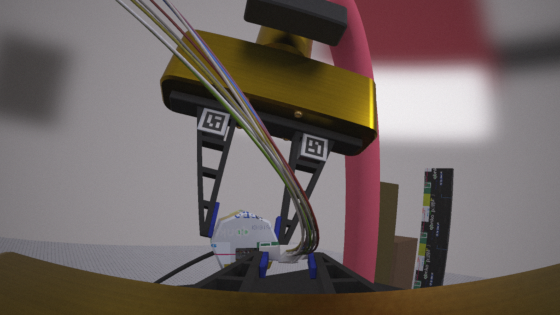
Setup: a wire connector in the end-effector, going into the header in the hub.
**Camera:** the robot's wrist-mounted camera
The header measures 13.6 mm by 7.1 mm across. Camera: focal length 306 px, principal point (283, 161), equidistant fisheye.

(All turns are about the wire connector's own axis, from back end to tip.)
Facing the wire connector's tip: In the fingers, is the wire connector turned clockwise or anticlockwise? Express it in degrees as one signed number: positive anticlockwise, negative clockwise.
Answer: -5
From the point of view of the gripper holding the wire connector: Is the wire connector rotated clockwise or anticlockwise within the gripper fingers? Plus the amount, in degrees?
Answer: 5° anticlockwise
